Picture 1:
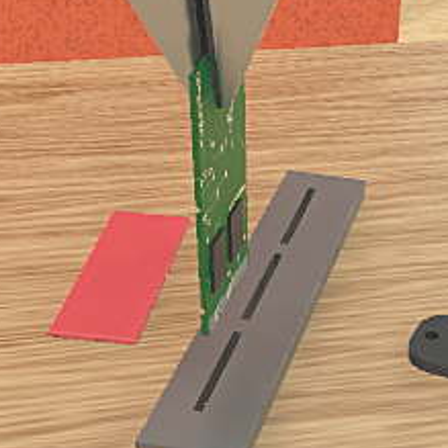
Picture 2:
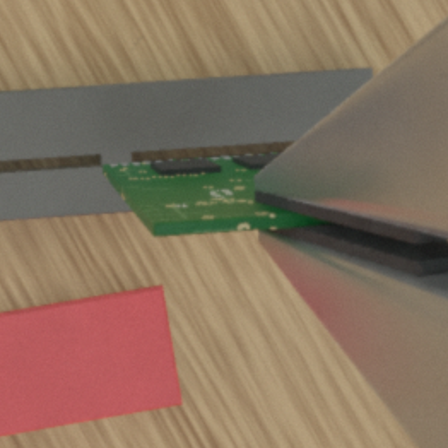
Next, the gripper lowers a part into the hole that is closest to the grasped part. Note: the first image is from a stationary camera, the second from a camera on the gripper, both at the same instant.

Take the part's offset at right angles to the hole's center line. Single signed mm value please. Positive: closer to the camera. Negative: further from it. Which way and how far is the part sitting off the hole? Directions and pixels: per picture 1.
-7.2

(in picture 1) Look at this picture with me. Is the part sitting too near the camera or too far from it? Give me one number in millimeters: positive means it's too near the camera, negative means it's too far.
-7.2 mm

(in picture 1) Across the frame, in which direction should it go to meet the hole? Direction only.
left

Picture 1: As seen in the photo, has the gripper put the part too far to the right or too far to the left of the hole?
It has put it too far to the right.
